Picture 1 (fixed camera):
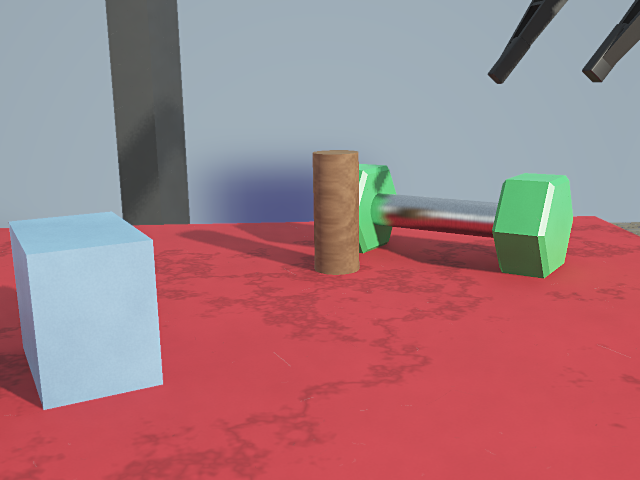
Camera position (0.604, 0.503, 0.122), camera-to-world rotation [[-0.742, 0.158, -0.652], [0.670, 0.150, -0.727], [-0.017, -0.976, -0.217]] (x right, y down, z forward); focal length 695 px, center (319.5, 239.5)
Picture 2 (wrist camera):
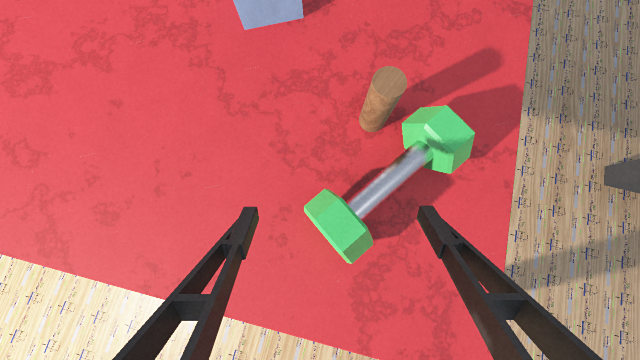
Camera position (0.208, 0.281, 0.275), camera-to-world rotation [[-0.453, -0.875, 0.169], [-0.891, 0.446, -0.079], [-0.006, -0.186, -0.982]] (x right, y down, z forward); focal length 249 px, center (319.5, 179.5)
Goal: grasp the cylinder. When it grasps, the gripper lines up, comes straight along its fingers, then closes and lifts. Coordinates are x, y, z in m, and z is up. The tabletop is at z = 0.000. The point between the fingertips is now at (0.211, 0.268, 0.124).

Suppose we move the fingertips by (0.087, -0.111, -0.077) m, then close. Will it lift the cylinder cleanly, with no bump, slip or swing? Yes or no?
Yes

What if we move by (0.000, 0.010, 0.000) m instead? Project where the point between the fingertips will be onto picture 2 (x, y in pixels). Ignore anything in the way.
(323, 220)

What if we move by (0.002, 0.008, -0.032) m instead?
(324, 218)

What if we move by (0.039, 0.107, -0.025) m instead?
(172, 235)

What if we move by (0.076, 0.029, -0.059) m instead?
(263, 153)

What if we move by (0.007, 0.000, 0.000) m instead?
(332, 202)

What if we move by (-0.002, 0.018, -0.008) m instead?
(313, 230)

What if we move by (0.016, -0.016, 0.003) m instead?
(348, 176)

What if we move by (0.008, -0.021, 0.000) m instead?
(362, 185)
